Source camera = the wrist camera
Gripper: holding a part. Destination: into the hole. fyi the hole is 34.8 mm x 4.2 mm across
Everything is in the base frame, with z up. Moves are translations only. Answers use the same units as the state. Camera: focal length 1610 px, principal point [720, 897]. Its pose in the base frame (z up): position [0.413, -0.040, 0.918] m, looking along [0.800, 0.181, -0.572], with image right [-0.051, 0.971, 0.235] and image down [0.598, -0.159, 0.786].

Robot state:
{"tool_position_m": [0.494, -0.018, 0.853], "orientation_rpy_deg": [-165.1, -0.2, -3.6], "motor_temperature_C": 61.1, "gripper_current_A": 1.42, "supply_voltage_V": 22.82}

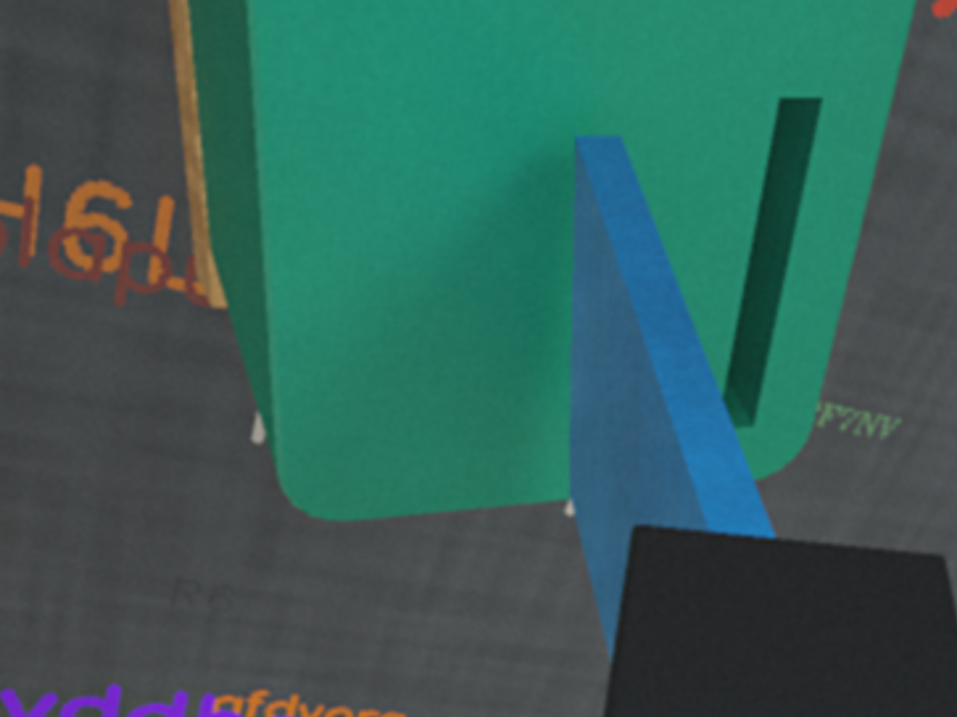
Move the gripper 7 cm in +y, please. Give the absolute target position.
[0.494, 0.052, 0.853]
